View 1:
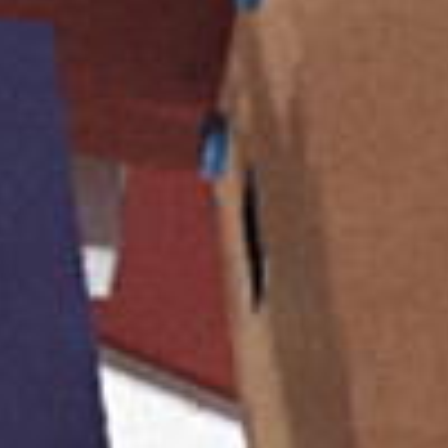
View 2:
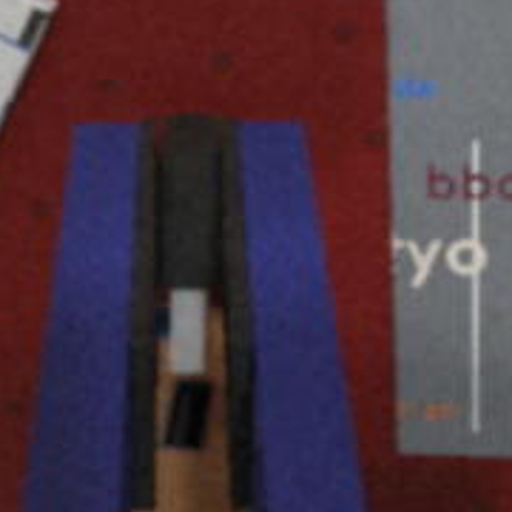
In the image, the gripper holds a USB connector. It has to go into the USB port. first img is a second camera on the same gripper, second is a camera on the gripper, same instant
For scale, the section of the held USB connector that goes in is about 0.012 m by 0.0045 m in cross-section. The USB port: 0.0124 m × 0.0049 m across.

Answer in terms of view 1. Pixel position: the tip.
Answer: (118, 229)
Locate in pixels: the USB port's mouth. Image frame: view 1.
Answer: (253, 239)
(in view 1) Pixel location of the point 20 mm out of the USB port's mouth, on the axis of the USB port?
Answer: (1, 217)
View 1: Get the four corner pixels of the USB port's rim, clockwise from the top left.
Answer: (250, 162), (266, 276), (255, 320), (241, 205)
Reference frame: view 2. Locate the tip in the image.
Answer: (187, 347)
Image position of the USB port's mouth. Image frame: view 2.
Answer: (188, 413)
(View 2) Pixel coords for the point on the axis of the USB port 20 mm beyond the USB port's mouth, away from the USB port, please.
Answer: (188, 286)
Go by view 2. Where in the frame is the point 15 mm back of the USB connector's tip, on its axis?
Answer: (189, 239)
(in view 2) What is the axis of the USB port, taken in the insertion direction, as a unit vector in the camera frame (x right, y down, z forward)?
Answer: [0.00, 0.93, 0.36]
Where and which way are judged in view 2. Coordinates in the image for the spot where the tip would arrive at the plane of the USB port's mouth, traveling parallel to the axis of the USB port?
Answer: (187, 413)
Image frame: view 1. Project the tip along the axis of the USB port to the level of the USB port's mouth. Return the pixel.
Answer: (252, 240)
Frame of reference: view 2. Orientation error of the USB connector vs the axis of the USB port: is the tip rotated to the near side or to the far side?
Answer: near side
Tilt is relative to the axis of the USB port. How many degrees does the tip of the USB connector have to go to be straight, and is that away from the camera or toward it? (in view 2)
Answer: 7°, away from the camera
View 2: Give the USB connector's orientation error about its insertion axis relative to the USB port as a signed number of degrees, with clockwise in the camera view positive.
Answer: -8°
